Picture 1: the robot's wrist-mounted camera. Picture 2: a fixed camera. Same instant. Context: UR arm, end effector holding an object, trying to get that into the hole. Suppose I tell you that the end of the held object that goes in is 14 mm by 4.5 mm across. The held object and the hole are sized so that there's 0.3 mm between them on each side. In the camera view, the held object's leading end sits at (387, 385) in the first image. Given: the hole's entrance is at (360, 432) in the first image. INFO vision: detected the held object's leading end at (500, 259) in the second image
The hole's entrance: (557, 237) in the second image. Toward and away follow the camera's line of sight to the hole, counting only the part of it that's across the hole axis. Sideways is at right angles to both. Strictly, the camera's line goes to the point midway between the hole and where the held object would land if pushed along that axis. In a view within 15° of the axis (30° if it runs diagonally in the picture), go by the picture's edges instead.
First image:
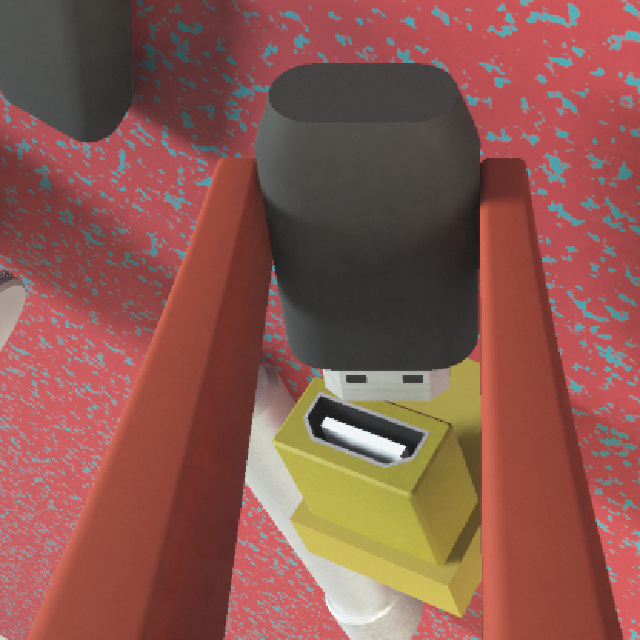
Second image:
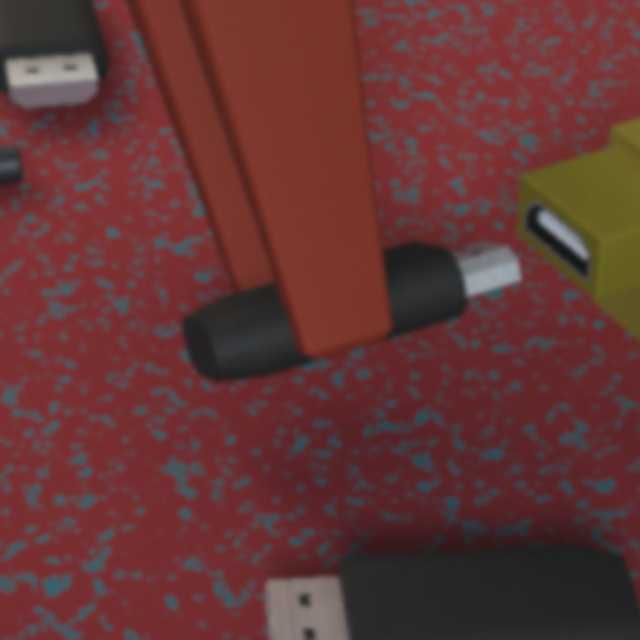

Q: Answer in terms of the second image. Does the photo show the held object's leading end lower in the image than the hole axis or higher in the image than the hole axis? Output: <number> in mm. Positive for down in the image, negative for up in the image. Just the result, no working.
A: 0
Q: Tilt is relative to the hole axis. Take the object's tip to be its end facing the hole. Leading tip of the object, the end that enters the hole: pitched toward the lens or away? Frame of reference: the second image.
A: Toward the lens
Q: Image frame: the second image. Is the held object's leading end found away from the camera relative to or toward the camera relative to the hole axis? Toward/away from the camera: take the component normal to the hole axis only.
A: Away
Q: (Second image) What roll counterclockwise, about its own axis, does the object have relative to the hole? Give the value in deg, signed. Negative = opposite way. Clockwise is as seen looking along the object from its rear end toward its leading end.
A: +28
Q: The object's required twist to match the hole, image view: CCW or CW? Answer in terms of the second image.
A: CW
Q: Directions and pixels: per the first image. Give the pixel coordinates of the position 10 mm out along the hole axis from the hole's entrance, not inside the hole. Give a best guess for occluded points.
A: (338, 383)
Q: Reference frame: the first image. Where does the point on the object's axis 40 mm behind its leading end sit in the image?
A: (366, 123)
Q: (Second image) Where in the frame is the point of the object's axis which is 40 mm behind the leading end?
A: (226, 341)
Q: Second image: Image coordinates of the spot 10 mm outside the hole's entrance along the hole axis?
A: (497, 256)
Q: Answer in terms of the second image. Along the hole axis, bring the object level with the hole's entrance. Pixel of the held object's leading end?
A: (541, 246)
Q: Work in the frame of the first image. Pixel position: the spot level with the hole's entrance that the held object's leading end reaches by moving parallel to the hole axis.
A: (400, 418)
